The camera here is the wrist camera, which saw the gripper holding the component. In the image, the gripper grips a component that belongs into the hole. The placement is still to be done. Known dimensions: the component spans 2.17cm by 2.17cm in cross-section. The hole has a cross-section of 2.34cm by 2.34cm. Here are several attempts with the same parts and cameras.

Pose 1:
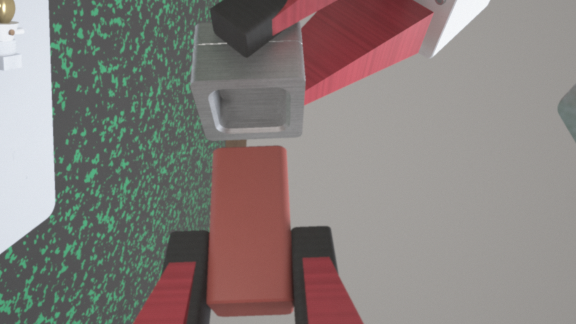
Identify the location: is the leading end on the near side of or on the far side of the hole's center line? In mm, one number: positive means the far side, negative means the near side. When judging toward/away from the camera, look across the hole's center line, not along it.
0.0
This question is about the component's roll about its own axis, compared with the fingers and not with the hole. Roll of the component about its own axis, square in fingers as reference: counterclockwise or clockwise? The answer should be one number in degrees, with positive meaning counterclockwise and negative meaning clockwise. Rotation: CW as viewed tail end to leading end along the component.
0
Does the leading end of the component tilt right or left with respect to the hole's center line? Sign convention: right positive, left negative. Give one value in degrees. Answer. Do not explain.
0
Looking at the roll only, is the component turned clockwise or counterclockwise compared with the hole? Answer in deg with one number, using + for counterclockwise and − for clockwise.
0
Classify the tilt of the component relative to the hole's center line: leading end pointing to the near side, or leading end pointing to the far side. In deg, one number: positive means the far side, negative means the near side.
0
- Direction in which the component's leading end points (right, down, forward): [-0.03, -0.87, 0.49]

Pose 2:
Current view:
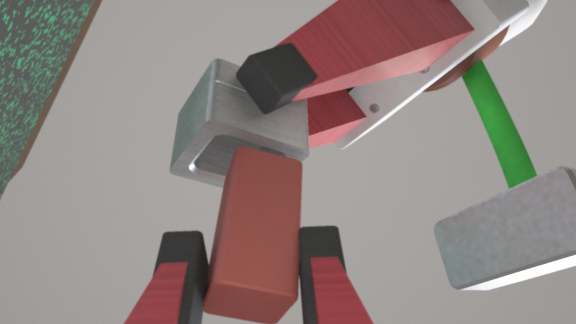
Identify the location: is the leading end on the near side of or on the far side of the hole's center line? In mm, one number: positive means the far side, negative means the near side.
+0.9
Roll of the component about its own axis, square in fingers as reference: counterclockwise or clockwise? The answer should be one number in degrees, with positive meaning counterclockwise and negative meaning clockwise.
-18
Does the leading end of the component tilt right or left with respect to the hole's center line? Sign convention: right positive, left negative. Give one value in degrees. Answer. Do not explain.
+4
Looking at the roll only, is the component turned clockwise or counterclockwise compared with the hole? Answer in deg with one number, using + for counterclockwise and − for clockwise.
+14
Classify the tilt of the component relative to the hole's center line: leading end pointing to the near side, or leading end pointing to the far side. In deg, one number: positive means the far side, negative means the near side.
+8
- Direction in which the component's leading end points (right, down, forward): [0.07, -0.74, 0.66]

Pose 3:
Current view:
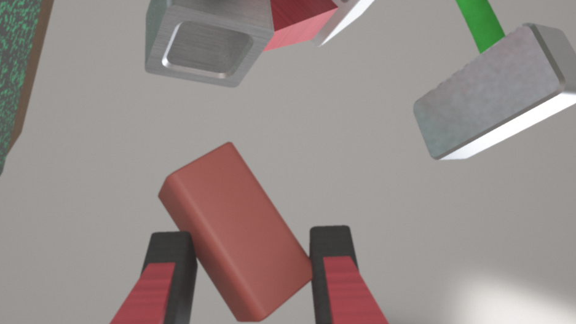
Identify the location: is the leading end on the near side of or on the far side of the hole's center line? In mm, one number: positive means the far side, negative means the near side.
-1.9
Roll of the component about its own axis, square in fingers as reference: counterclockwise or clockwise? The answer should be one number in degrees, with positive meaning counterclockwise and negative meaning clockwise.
-26
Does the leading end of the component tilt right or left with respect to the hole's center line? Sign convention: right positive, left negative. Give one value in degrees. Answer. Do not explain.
-30
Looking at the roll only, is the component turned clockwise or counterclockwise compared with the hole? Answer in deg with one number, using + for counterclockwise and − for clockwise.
+8
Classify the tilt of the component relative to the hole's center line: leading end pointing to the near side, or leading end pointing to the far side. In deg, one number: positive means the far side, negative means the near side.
-13
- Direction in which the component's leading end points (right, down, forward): [-0.56, -0.82, 0.10]

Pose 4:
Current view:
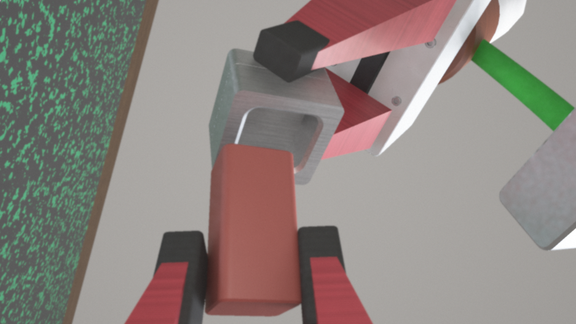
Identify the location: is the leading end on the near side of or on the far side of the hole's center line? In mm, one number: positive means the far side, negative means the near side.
+1.3
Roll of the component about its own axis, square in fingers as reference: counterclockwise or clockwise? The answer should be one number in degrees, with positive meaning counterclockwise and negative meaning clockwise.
-20
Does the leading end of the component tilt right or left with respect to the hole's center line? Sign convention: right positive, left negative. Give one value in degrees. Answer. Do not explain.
+9
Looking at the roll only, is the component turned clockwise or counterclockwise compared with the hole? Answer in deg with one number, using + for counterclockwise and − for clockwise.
+1
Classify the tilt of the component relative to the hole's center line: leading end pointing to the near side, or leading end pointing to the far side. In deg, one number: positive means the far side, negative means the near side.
-17
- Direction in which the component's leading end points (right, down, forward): [-0.03, -0.87, 0.49]

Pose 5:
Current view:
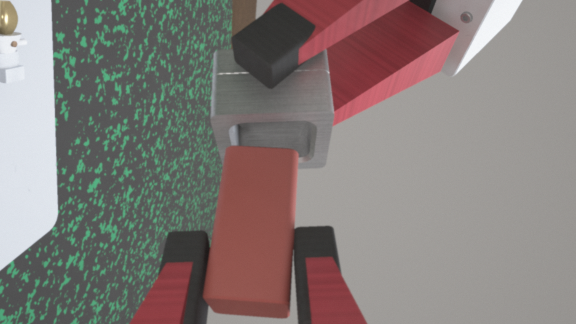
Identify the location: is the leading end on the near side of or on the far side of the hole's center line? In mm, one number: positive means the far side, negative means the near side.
+3.3
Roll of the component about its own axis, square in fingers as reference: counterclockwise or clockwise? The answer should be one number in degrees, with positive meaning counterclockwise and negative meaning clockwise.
0
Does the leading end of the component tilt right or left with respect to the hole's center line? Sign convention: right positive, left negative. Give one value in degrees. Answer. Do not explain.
+6
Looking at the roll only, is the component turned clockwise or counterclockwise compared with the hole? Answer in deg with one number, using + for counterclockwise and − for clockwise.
0
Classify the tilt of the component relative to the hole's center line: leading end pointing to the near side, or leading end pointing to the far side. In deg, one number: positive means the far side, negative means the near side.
+1
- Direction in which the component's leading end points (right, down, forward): [0.08, -0.86, 0.51]

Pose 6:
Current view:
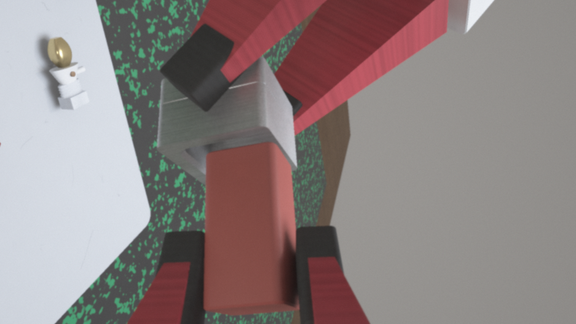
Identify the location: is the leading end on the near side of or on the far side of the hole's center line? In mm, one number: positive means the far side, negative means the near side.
-4.4
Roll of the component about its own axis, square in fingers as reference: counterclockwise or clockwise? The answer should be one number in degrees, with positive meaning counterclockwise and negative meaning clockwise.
+15
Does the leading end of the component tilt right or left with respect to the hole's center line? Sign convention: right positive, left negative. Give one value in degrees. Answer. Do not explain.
0
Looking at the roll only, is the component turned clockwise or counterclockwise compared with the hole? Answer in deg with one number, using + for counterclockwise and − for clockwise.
-2
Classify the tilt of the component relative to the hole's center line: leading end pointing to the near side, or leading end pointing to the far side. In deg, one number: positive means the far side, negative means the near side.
0
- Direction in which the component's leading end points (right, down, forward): [-0.05, -0.90, 0.43]

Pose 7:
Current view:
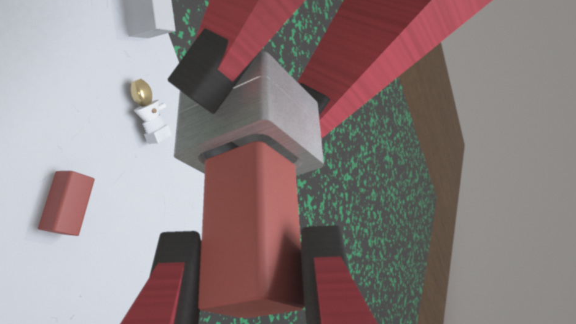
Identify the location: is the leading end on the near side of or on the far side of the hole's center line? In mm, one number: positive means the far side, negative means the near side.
+0.2
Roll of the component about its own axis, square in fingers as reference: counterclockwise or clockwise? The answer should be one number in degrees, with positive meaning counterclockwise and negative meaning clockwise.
+32
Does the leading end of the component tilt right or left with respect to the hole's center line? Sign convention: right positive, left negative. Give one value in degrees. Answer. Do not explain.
0
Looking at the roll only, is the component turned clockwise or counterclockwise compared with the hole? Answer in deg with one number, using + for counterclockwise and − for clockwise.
0
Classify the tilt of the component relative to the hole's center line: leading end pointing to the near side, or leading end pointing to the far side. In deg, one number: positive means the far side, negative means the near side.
0
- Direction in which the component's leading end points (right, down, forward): [-0.04, -0.87, 0.50]

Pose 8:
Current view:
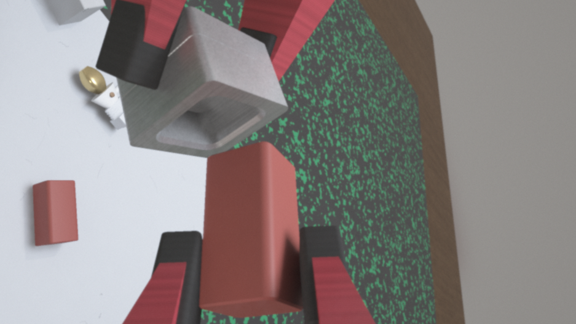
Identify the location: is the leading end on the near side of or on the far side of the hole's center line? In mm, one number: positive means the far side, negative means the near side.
+12.1
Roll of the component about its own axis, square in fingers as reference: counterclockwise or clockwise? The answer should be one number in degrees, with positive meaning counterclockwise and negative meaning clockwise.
+24
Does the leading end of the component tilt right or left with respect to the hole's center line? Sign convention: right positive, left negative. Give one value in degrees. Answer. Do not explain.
+15
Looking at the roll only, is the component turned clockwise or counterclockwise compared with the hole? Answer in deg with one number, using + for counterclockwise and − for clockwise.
-14
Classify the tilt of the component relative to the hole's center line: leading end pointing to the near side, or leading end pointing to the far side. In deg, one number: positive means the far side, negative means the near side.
+8
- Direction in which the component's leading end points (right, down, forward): [-0.03, -0.87, 0.49]
